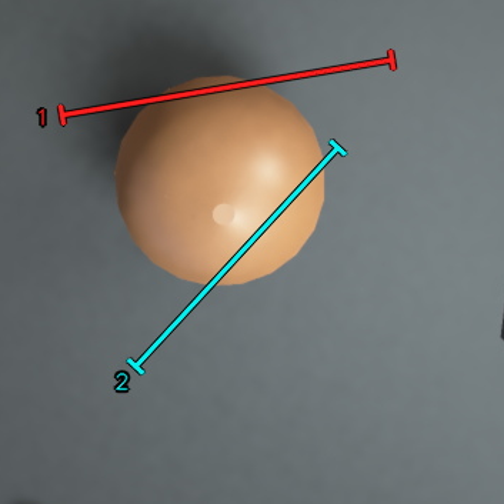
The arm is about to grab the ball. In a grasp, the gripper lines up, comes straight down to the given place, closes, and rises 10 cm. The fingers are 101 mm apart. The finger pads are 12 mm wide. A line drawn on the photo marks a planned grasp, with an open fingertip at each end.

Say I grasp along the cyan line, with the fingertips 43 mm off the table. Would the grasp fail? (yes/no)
yes
